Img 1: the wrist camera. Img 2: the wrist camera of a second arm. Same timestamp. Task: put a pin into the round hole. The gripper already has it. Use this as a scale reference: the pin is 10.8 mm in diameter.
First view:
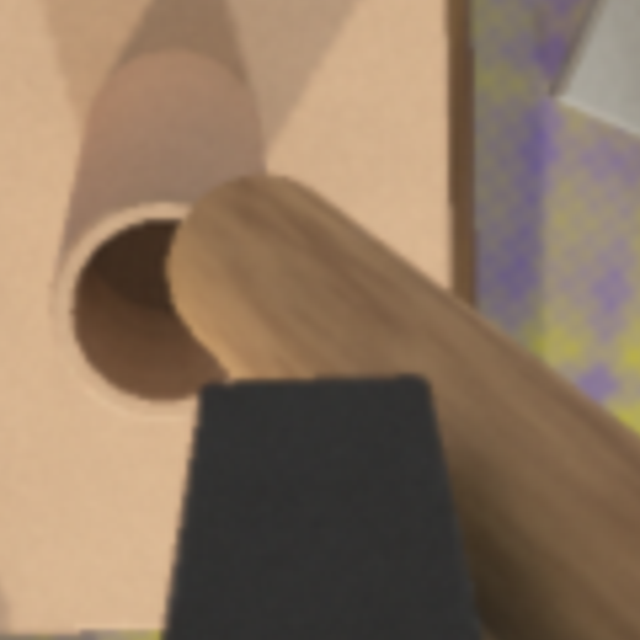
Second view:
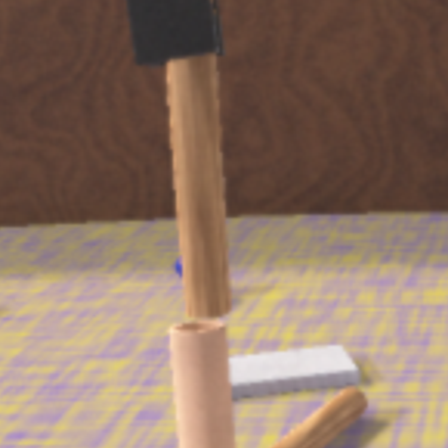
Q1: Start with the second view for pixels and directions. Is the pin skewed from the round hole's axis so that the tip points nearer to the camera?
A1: no
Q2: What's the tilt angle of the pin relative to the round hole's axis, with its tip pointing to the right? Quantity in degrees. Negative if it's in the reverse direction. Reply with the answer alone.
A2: 1
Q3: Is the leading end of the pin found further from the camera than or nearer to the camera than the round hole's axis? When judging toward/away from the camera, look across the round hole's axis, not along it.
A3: nearer
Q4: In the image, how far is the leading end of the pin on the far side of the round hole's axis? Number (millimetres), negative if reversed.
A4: -6.0
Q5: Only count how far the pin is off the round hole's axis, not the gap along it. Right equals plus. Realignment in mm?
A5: -2.9 mm
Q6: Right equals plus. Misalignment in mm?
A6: 2.9 mm
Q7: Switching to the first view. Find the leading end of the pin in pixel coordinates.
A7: (260, 266)
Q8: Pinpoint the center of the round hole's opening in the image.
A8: (164, 310)
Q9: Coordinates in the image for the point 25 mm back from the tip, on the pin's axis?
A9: (360, 357)
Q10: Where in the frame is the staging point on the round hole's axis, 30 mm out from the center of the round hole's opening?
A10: (157, 435)
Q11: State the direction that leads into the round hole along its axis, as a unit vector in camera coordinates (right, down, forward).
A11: [-0.01, -0.11, 0.99]
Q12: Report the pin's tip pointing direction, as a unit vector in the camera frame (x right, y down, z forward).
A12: [-0.20, -0.10, 0.98]
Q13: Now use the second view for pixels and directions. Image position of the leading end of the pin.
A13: (209, 310)
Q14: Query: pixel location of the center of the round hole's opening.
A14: (197, 326)
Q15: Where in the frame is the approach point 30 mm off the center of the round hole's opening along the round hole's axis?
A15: (188, 198)
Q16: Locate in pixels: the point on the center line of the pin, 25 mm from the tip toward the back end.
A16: (200, 205)
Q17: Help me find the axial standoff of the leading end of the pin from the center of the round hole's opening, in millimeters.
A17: 4.5
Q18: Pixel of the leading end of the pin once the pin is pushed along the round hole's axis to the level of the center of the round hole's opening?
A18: (210, 329)
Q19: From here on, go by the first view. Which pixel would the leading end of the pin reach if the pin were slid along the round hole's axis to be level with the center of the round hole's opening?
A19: (259, 251)
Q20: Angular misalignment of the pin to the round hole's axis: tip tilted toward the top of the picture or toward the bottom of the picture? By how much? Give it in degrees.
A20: 1° down
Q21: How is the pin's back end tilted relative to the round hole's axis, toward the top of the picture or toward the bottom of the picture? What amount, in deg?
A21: 1° up
